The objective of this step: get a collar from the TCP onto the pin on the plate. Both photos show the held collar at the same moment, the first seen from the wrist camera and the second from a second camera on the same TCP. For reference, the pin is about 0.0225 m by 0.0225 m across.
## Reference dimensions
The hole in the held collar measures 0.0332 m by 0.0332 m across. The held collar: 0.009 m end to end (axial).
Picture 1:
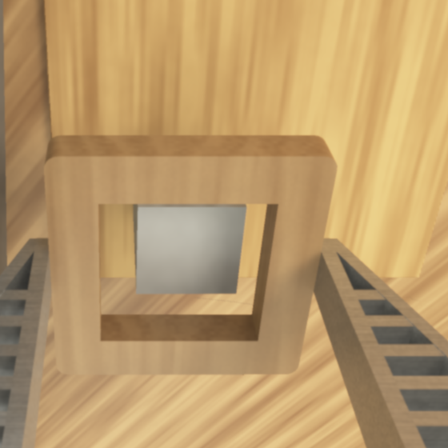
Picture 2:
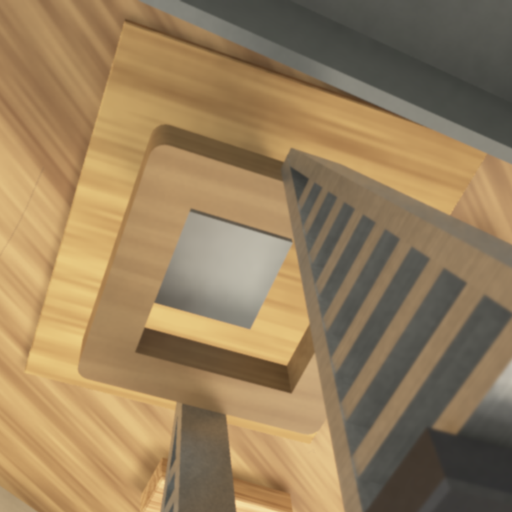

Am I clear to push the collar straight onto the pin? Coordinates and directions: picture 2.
No. Move the collar 4.4 mm left. Then push it straight on.
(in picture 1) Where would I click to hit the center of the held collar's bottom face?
(180, 251)
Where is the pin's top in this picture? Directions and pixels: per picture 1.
(189, 252)
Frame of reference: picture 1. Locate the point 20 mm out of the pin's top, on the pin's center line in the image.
(197, 309)
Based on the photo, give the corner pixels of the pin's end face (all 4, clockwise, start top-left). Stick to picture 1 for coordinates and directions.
(137, 207), (246, 207), (236, 294), (136, 294)
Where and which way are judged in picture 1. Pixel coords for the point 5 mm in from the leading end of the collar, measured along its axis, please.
(182, 265)
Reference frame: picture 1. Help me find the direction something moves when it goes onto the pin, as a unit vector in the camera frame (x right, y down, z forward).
[0.00, -0.59, 0.81]
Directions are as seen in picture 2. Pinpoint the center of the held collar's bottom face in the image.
(242, 282)
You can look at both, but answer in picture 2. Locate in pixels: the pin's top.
(219, 273)
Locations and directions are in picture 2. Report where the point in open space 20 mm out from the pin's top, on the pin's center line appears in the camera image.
(223, 332)
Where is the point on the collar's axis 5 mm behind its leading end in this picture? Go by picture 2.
(244, 296)
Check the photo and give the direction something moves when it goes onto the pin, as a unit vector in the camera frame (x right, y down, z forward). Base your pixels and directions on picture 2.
[0.00, -0.59, 0.81]
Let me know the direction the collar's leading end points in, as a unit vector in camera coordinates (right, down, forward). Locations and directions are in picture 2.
[0.00, -0.59, 0.81]
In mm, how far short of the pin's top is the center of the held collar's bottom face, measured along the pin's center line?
5.3 mm
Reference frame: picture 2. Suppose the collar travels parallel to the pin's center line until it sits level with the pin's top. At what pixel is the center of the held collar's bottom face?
(240, 268)
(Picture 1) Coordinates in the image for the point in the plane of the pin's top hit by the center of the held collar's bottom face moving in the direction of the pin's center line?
(178, 237)
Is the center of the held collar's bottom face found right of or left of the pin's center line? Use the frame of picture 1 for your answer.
left
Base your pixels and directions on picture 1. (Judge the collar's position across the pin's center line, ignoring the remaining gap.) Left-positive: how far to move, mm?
-1.8 mm
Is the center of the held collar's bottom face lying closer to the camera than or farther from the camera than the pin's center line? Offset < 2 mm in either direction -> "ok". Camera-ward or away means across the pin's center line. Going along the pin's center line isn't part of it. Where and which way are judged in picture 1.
closer
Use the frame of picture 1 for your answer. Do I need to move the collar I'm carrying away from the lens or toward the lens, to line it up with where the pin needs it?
I need to move it away from the lens.
